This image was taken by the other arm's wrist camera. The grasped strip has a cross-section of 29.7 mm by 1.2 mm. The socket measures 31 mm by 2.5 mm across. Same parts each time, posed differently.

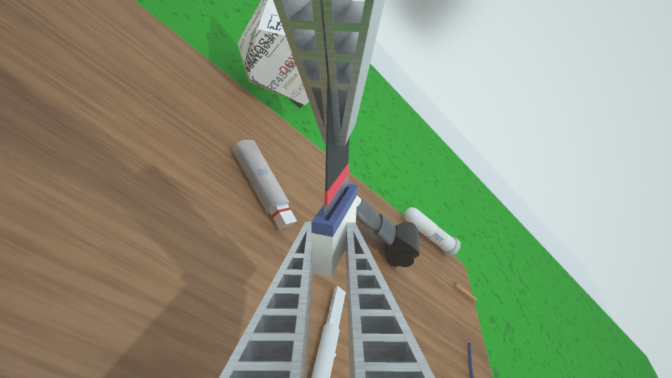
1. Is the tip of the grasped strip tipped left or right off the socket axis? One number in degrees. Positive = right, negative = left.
0

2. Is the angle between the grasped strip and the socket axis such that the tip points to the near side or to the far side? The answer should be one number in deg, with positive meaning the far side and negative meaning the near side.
0

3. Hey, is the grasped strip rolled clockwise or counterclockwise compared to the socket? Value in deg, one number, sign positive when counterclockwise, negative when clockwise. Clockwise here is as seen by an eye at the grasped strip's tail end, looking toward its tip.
0

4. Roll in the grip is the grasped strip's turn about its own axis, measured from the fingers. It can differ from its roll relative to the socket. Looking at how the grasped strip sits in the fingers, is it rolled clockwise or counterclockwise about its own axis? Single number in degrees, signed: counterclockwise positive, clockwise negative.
0
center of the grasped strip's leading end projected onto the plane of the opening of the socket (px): (336, 201)
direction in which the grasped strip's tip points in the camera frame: [-0.03, 0.90, 0.44]

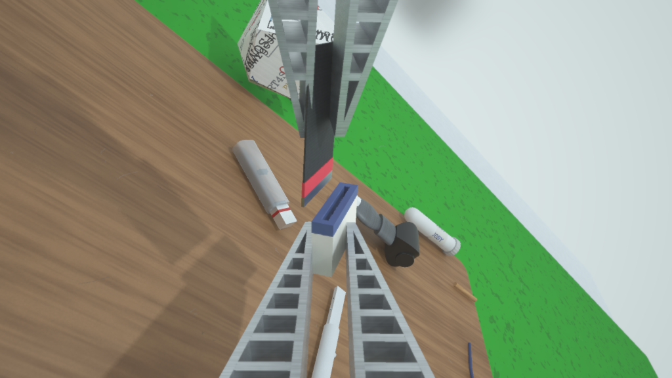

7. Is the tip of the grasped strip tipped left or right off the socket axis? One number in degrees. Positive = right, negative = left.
-2

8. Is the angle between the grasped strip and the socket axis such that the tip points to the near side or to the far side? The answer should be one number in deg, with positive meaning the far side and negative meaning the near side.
0

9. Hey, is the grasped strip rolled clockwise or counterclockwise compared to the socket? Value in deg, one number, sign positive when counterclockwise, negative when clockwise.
-3

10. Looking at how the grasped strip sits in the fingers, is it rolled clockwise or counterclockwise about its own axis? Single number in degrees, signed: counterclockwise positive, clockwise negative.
-31
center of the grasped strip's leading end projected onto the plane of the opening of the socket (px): (317, 200)
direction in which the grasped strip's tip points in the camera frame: [-0.07, 0.89, 0.44]

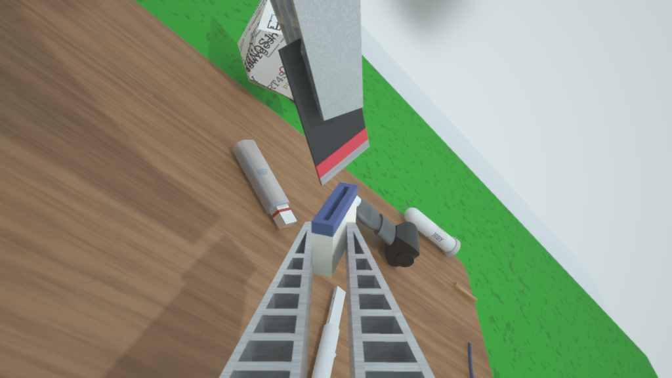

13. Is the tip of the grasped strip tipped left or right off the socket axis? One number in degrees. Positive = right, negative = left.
13

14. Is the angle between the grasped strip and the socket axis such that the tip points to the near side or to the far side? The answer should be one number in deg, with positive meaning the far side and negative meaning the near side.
16

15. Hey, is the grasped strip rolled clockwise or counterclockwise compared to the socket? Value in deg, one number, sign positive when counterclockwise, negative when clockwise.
-29

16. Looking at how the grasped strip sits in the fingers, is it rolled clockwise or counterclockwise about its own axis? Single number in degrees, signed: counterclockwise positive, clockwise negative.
22
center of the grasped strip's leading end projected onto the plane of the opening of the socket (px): (344, 190)
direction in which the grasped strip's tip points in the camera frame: [0.21, 0.73, 0.65]
